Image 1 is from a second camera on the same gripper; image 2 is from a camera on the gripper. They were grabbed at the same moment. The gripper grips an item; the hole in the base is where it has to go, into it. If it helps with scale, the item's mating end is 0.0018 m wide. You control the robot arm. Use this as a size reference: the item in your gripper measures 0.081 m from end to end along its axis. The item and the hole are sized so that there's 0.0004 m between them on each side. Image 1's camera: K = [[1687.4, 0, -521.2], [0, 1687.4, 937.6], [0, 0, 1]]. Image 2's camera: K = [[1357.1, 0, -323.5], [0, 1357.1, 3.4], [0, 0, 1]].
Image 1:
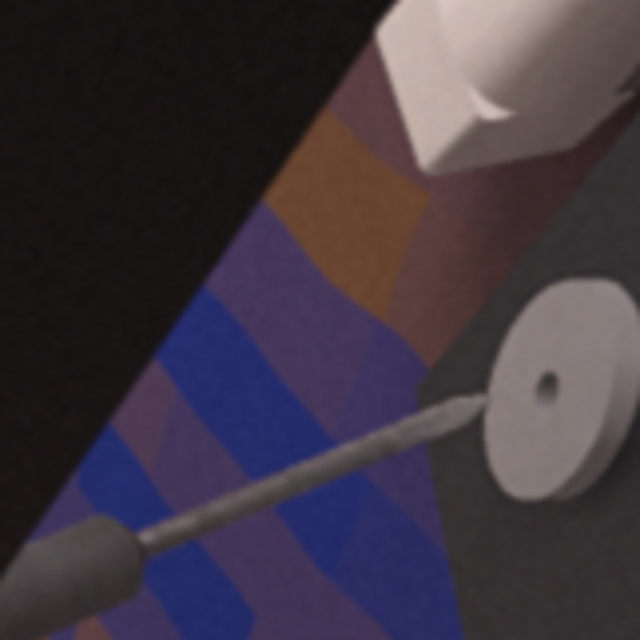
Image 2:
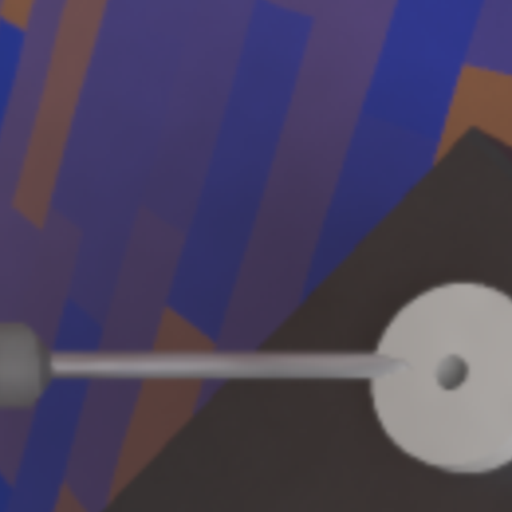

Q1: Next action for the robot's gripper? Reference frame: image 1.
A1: Tilt the item's back end 20.2° up in the image and 16.6° farther from the camera, pivoting on its tip. Shift the item 0.8 mm farther from the camera. Then guide it straight in.
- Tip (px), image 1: (493, 397)
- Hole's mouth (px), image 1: (546, 392)
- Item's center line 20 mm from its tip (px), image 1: (238, 505)
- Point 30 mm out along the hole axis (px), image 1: (95, 385)
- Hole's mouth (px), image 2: (451, 372)
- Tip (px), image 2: (410, 365)
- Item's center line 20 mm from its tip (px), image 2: (151, 365)
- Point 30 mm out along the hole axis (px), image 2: (145, 228)
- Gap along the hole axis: 3.9 mm
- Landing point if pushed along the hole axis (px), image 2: (447, 382)
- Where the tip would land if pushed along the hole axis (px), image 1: (551, 397)
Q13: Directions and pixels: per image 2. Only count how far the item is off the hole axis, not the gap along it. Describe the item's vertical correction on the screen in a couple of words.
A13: Move it up
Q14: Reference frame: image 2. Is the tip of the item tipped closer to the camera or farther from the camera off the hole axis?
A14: Closer
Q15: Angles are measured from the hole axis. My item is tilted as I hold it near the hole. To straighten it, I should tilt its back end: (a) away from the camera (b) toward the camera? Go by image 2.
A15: b
